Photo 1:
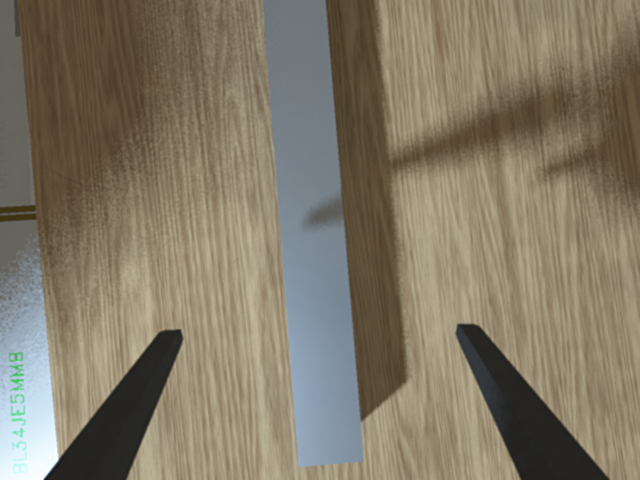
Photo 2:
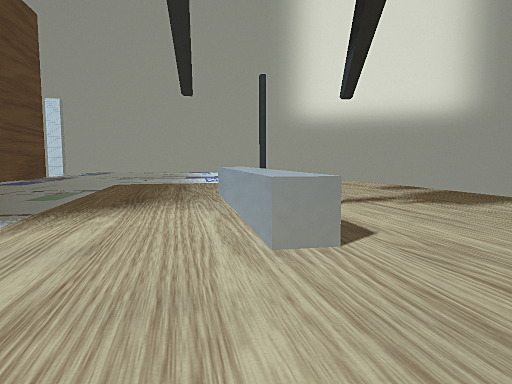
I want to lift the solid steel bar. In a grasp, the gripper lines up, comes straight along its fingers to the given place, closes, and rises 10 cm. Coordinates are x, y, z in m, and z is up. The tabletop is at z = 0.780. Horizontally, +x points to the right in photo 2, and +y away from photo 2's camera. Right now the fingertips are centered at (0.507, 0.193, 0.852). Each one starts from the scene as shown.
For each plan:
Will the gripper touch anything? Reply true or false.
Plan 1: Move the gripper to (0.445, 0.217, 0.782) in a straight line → true
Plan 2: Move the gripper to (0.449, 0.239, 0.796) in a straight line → true
